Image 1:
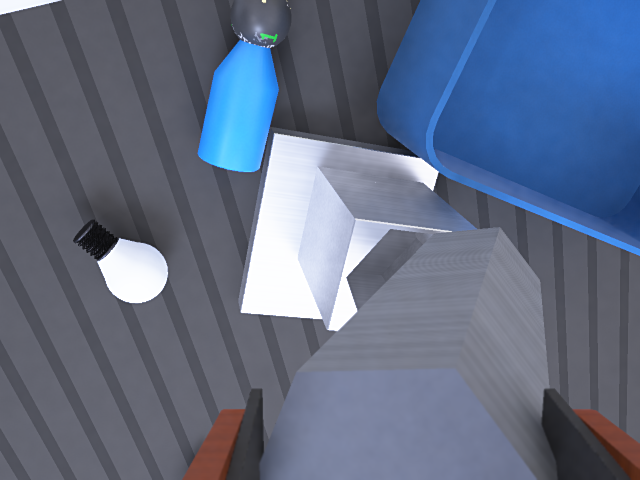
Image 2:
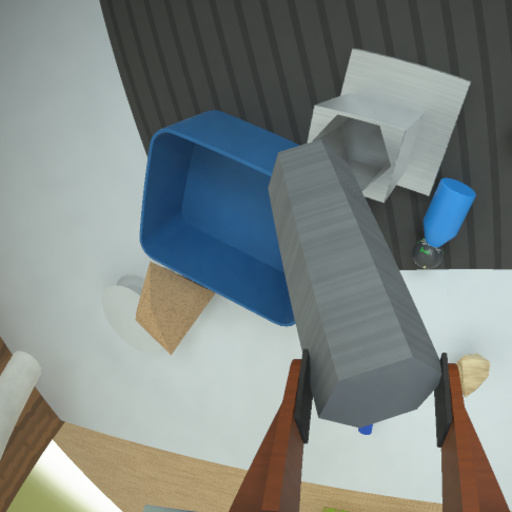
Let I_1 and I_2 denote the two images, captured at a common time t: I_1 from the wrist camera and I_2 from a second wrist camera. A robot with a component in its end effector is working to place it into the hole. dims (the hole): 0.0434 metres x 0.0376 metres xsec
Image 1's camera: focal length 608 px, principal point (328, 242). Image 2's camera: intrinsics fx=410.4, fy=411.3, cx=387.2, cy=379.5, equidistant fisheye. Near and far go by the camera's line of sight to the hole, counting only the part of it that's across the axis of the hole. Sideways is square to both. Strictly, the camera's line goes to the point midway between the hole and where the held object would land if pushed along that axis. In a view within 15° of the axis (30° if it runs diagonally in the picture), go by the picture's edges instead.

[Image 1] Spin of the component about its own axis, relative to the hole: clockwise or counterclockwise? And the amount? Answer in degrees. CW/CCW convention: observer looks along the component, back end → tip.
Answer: counterclockwise, 22°

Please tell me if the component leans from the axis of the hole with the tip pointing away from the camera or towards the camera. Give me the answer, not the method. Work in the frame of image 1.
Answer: away

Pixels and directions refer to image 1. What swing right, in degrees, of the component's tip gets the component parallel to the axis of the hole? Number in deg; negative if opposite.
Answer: -14

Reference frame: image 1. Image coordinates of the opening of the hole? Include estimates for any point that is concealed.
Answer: (406, 283)

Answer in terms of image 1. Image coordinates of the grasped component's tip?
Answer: (472, 284)

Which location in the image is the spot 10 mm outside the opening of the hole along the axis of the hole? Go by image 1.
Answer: (416, 297)

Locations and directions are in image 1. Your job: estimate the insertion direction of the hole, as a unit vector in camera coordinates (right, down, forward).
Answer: [-0.22, -0.40, 0.89]

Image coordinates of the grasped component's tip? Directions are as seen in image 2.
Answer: (308, 175)

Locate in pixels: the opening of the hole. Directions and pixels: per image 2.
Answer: (349, 154)

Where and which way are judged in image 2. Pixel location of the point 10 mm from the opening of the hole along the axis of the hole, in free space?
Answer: (343, 159)

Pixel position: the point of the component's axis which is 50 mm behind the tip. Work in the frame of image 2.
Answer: (329, 238)

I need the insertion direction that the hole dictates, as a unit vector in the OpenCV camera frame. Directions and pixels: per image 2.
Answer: [0.22, -0.70, 0.68]

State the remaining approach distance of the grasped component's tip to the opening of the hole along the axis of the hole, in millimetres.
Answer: 17.9 mm

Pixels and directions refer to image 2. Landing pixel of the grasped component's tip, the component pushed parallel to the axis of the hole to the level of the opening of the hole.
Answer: (321, 165)

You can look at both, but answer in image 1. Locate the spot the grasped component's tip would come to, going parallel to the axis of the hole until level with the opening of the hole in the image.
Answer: (450, 260)

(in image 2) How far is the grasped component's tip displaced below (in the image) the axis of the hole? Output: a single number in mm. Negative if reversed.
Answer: 6.3
